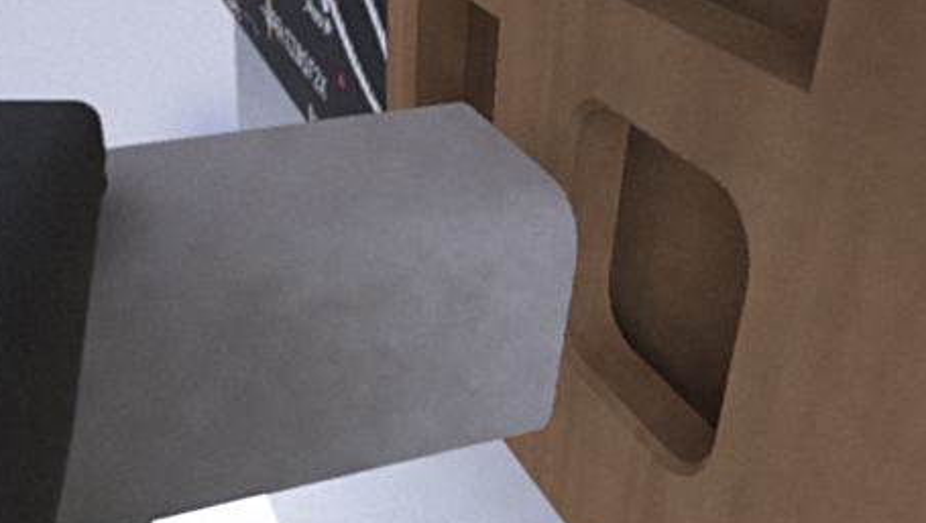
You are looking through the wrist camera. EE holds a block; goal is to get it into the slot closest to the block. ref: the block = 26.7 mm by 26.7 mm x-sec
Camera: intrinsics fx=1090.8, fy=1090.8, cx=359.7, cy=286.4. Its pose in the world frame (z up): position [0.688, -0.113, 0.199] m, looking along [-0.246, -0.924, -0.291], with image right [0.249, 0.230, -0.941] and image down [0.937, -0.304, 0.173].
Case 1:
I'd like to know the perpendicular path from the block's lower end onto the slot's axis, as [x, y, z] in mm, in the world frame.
[5.8, 5.1, 0.0]
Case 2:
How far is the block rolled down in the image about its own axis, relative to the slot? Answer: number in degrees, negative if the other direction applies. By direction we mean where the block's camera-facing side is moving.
+2
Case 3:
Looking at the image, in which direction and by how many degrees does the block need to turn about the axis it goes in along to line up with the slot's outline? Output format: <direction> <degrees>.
counterclockwise 2
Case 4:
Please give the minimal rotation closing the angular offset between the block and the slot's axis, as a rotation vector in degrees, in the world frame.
[2, 0, 0]
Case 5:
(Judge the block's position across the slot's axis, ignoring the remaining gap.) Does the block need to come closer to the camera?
Yes.
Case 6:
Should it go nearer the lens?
Yes
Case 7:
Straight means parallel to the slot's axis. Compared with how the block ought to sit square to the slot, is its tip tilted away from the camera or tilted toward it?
Away from the camera
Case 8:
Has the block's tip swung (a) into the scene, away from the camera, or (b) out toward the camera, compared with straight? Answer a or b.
a
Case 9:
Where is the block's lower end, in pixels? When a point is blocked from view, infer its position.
(496, 263)
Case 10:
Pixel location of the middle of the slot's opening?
(631, 284)
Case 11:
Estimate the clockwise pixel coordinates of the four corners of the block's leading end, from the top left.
(449, 86), (586, 205), (547, 451), (432, 304)
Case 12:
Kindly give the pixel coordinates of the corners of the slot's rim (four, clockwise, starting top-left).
(572, 91), (753, 214), (695, 492), (546, 332)
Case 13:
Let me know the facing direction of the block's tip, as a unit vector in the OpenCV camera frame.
[0.93, -0.17, 0.32]
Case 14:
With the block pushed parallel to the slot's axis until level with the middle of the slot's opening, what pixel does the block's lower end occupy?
(590, 246)
